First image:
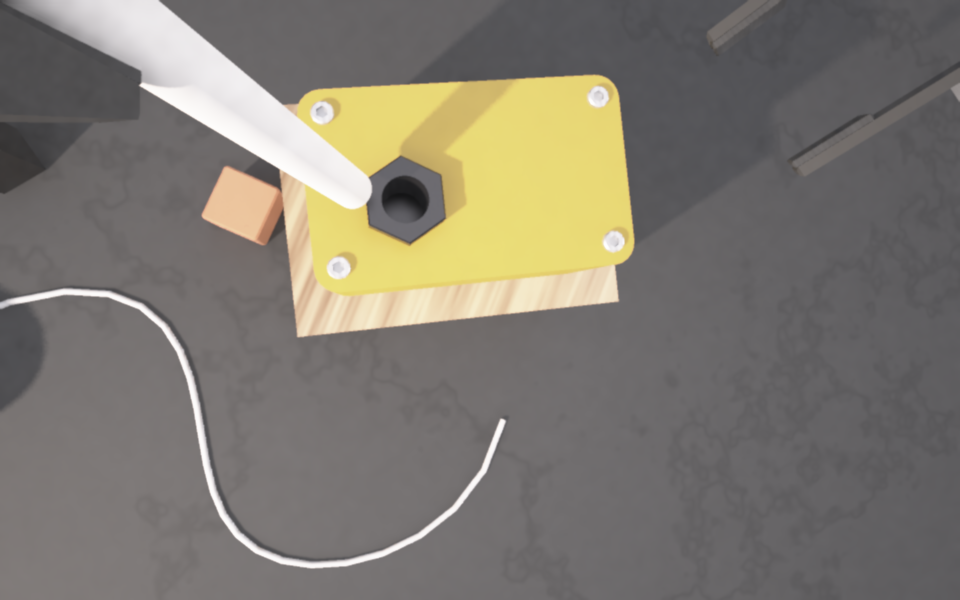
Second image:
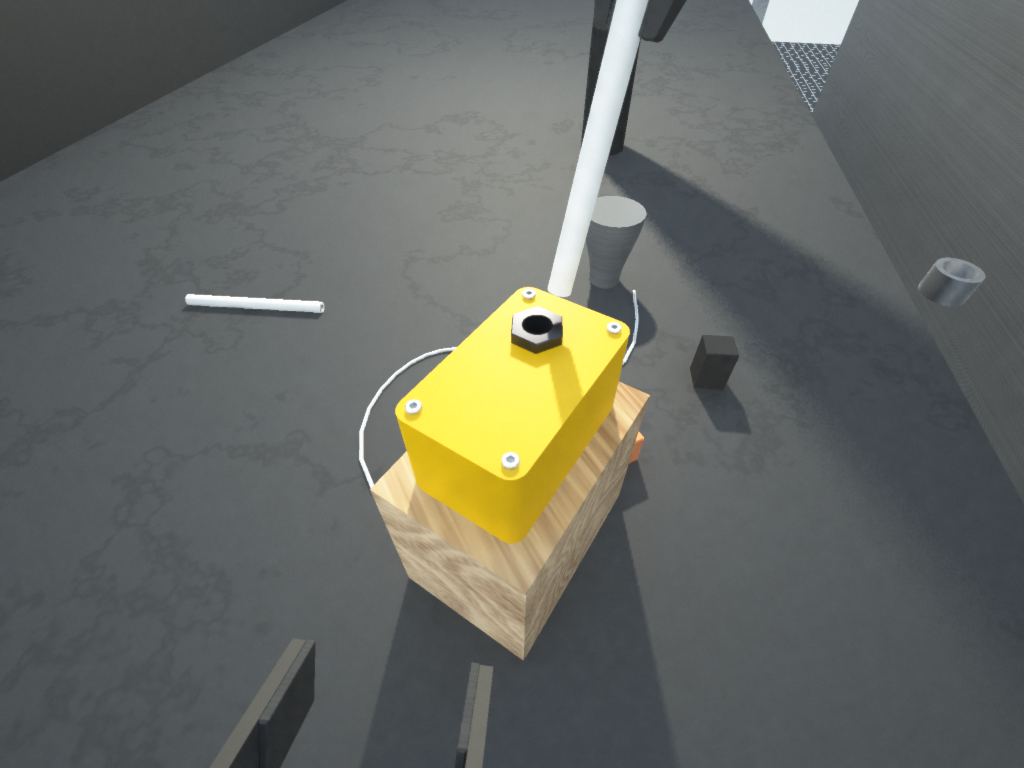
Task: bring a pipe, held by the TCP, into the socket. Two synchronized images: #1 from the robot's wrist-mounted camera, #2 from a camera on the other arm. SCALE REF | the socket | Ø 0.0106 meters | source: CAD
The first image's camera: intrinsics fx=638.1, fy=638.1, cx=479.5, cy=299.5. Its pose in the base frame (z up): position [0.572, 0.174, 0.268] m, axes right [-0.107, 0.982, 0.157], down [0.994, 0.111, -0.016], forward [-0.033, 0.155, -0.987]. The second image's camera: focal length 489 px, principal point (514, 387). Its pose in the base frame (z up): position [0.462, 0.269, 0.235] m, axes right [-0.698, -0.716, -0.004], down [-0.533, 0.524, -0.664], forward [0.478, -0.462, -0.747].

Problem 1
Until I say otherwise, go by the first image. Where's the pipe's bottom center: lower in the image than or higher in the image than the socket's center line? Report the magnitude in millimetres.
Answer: 0.5 mm higher
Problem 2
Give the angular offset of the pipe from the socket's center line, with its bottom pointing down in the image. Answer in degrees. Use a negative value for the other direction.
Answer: 1
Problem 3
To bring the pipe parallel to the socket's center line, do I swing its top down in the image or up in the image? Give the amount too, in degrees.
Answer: 1° down
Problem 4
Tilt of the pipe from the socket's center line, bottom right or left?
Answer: right
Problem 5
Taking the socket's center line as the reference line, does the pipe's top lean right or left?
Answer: left
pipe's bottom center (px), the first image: (352, 189)
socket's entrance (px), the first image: (405, 199)
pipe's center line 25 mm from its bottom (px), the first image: (308, 157)
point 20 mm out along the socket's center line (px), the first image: (409, 181)
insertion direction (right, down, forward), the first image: [-0.16, 0.02, 0.99]
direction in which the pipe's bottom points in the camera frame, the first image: [0.10, 0.04, 0.99]
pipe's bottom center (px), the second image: (559, 291)
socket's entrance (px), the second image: (537, 324)
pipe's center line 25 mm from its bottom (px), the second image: (578, 217)
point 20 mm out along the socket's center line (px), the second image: (539, 274)
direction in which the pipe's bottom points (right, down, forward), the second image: [-0.18, 0.78, 0.60]
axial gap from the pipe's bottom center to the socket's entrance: 7.5 mm
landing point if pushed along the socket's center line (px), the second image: (557, 308)
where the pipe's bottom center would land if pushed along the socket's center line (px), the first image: (354, 195)
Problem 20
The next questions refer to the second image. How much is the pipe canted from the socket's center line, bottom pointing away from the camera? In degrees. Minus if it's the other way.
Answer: -12
